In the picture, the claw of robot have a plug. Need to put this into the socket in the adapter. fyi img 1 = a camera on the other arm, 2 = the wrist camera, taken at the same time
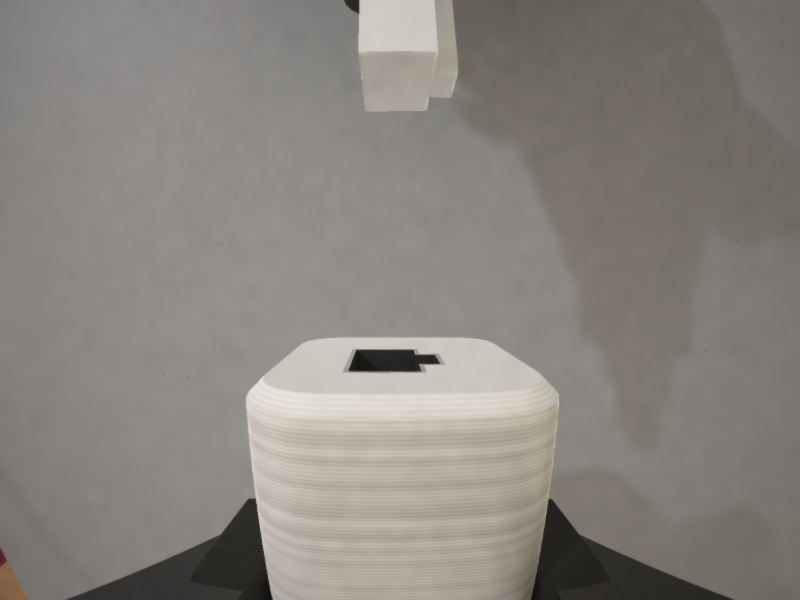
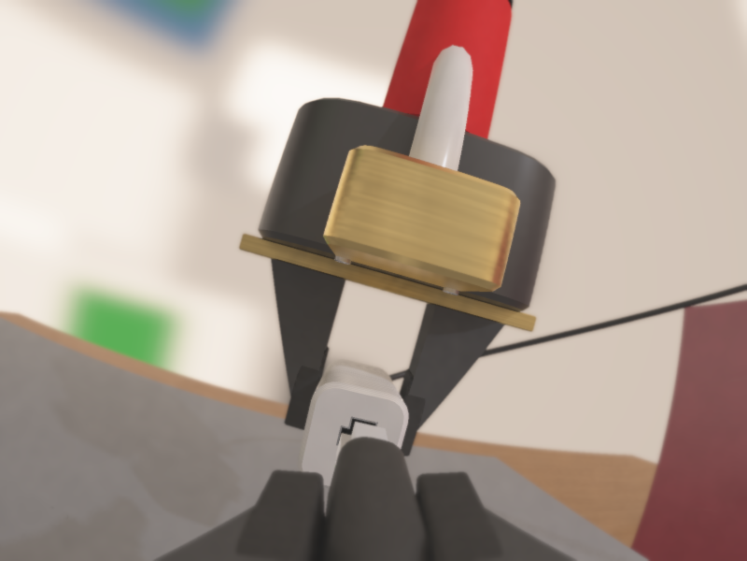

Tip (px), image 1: [397, 86]
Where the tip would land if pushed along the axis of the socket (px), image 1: [396, 374]
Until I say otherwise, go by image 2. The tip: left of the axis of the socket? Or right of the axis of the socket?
Right
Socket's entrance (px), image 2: [359, 440]
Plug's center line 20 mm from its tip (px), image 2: [366, 493]
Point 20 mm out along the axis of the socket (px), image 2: [360, 465]
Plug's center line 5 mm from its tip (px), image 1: [396, 44]
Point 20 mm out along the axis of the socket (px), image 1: [385, 171]
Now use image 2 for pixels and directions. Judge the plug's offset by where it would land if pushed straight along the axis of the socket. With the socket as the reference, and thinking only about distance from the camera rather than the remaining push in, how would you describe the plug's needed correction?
Further from the camera
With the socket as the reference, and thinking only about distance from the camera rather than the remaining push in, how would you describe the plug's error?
Closer to the camera than the target
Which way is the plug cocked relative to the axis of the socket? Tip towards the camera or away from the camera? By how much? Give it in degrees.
5 deg towards
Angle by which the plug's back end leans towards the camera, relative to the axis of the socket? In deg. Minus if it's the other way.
-5
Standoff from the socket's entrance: 27.0 mm
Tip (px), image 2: [363, 448]
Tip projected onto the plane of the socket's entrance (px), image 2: [361, 417]
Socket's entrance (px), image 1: [384, 359]
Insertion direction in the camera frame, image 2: [-0.05, 0.08, 1.00]
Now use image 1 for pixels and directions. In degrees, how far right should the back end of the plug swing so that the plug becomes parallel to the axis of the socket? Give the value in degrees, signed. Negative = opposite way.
1
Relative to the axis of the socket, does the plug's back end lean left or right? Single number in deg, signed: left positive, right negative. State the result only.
1
